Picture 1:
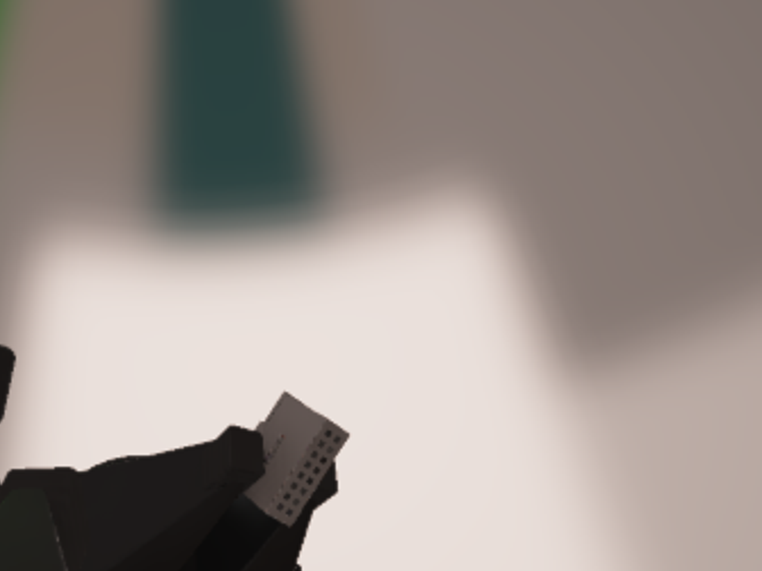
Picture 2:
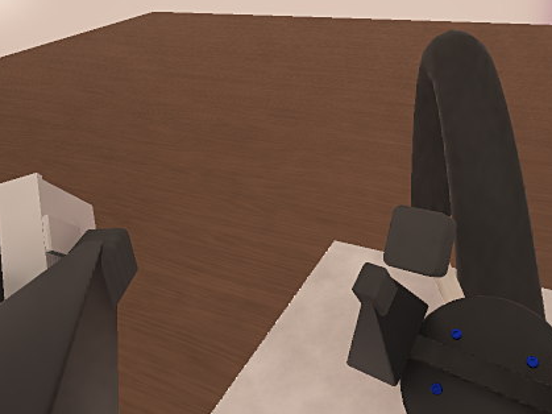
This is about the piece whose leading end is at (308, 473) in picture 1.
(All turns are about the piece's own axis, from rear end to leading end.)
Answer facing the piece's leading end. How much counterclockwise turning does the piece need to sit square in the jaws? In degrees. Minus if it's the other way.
16
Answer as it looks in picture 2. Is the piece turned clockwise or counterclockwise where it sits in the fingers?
counterclockwise
